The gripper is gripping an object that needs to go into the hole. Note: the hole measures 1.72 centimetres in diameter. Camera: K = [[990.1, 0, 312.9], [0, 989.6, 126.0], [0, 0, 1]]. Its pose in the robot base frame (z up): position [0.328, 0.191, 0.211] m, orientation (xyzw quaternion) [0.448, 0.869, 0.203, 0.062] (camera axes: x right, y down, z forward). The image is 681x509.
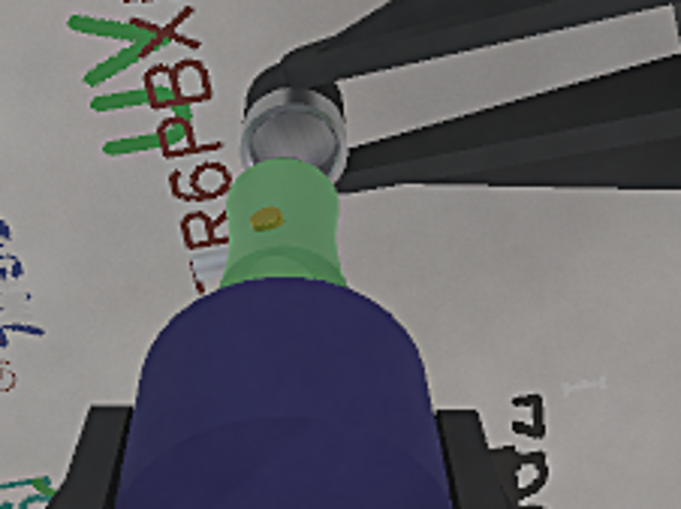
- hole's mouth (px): (293, 152)
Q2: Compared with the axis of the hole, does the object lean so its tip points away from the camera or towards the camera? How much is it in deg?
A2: 0 degrees
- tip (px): (282, 190)
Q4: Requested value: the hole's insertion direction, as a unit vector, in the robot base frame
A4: [-0.05, 0.04, -1.00]
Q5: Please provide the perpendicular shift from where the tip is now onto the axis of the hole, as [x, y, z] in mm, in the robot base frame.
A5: [-2.9, 0.3, 0.2]
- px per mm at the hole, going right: 5.1
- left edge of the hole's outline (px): (249, 151)
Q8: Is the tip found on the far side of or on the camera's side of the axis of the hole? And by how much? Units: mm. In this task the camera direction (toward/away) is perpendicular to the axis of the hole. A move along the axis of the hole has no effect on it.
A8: 2 mm to the far side
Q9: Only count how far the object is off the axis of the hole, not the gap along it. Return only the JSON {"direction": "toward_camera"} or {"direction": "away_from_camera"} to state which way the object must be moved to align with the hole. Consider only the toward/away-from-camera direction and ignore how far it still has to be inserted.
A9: {"direction": "toward_camera"}
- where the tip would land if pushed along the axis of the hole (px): (283, 162)
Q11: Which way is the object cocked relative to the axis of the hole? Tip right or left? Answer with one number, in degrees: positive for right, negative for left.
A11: -1
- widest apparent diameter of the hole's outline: 87 px
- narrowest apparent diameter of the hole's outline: 77 px
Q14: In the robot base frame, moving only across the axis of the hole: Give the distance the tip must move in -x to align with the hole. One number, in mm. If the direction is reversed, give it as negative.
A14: 3
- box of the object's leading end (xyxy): [244, 156, 320, 222]
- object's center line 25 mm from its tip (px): (283, 263)
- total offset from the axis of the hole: 3 mm
